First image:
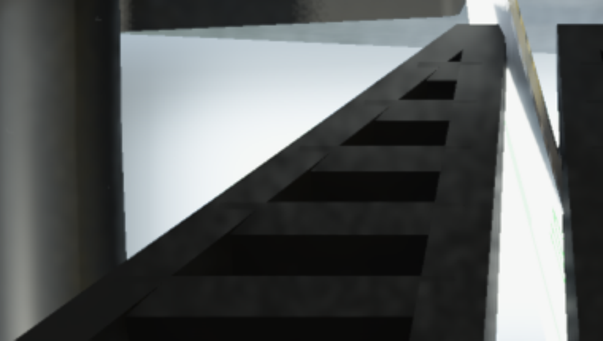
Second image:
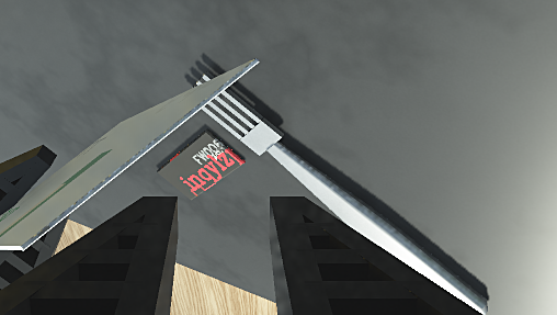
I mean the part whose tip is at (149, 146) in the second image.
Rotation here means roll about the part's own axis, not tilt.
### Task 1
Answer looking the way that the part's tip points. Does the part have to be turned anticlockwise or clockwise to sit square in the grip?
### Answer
Clockwise
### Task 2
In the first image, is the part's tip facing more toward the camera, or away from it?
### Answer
Away
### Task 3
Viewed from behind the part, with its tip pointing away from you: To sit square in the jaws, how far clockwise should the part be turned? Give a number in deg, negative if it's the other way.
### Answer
15
